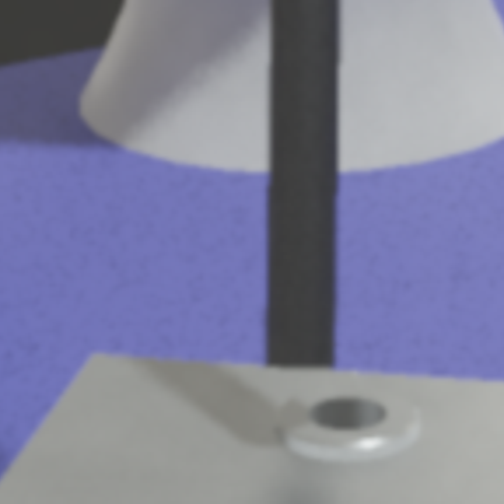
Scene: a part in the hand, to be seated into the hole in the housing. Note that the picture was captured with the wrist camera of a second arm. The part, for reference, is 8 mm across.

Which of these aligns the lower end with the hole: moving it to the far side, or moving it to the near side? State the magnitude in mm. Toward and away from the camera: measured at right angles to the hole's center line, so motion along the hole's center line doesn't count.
far side, 2 mm

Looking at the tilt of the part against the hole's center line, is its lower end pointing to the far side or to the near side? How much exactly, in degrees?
near side, 23 degrees
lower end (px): (300, 368)
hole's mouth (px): (347, 413)
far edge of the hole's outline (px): (346, 396)
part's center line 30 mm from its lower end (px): (303, 99)
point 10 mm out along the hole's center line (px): (346, 332)

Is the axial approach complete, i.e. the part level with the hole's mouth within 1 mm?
no
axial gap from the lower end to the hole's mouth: 7 mm
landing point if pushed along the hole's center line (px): (301, 421)
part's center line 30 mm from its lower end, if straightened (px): (294, 111)
